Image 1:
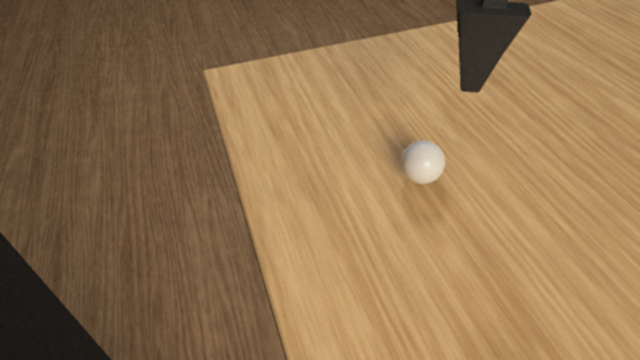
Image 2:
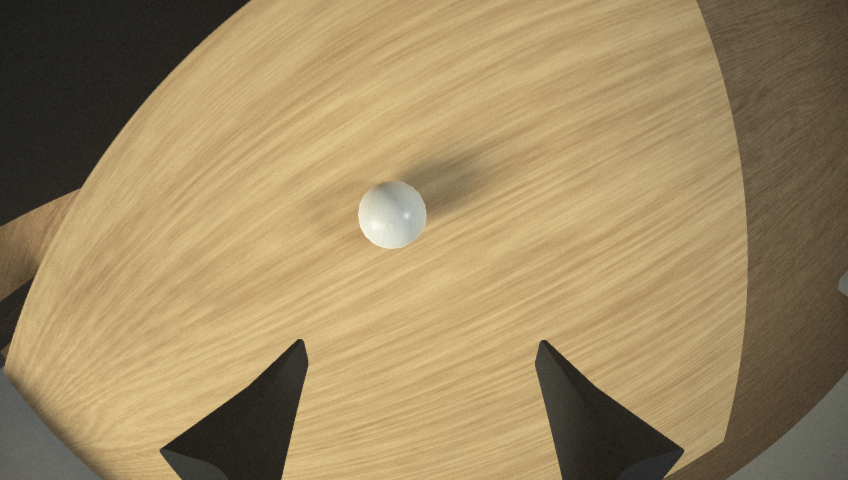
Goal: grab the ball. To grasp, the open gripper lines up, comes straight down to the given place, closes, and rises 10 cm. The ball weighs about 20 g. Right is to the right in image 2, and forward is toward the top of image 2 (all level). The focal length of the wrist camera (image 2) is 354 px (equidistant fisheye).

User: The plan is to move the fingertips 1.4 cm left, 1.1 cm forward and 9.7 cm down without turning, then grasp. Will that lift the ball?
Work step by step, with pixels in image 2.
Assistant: Open fingertips: (327, 230) and (472, 231)
Their height above the table: 2.1 cm
Way in: clear.
The fingers overlap it by 1.9 cm from their tips.
Width at the pads: 3.8 cm
Once gripped, the pads press on it about 15° from head-on.
Weight: about 20 g
Center of mass: (392, 214), 1.0 cm horizontally from the middle of where it's gripped
The pads can hold that.
Answer: Yes
